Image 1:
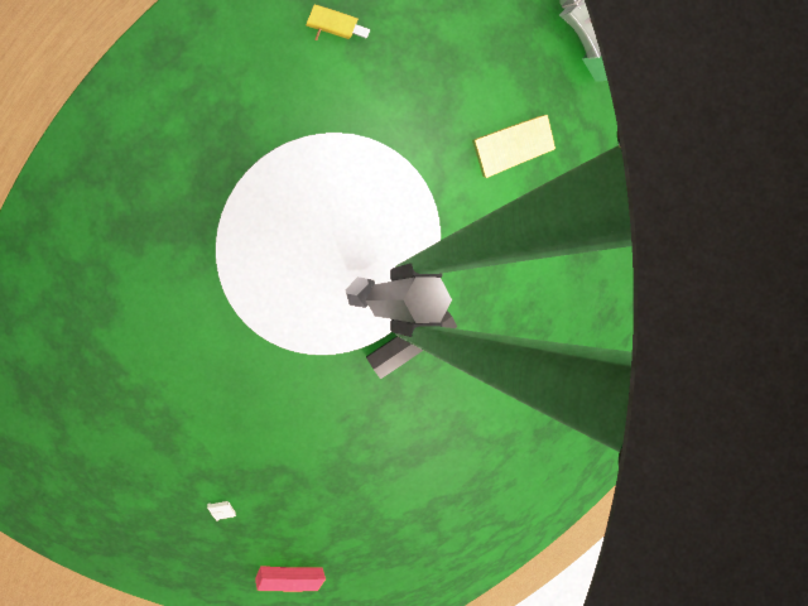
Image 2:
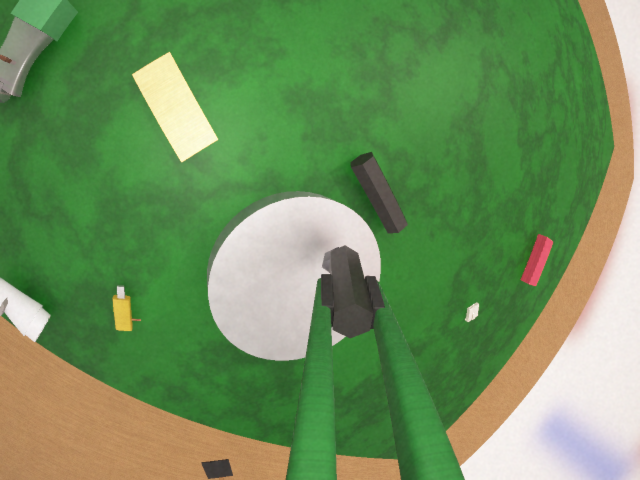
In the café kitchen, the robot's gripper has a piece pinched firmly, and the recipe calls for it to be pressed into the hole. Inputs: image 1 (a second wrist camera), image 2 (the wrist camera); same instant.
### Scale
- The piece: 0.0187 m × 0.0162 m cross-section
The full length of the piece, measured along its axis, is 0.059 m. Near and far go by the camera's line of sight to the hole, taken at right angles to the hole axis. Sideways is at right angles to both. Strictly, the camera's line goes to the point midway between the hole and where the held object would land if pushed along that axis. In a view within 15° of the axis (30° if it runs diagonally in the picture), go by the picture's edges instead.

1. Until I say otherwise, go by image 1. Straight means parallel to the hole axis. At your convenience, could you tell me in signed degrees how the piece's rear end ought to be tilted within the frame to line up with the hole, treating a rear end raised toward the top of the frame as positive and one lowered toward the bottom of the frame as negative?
-22.9°

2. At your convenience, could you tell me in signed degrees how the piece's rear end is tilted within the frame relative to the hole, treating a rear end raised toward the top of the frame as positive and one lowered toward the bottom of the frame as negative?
+22.9°

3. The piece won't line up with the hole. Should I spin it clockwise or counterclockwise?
Spin it 10.5° clockwise.

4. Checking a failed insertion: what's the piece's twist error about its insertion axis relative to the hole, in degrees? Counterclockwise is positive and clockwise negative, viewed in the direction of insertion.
10.5°

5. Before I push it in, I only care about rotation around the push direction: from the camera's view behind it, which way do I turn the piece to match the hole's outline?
Clockwise

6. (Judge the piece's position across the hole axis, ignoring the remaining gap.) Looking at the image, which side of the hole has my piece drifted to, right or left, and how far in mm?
Right, 7 mm

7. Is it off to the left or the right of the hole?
right

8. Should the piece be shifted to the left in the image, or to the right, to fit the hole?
It should be shifted to the left.
